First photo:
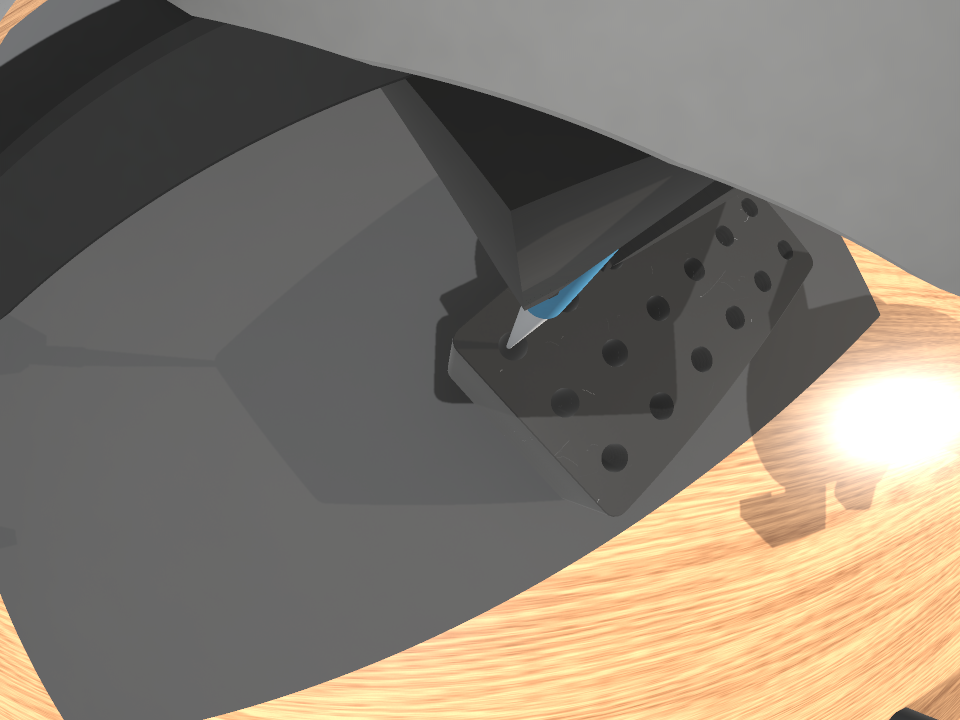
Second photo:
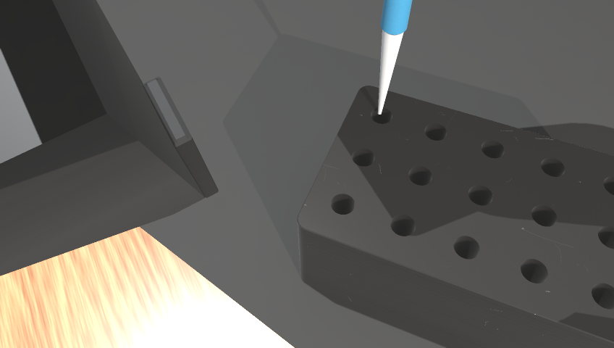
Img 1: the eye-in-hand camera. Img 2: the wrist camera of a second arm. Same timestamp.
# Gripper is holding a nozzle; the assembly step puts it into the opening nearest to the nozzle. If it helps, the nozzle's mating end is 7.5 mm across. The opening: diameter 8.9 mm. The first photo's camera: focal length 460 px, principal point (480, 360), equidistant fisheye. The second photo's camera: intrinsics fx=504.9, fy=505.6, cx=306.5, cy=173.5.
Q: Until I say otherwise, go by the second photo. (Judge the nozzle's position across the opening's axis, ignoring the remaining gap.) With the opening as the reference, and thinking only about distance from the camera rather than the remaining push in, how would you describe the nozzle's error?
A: Further from the camera than the target
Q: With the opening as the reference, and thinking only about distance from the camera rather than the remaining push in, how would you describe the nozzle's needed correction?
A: Closer to the camera
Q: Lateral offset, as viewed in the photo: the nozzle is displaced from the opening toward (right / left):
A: Left
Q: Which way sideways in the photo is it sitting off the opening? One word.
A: left
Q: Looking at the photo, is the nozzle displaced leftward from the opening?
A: Yes
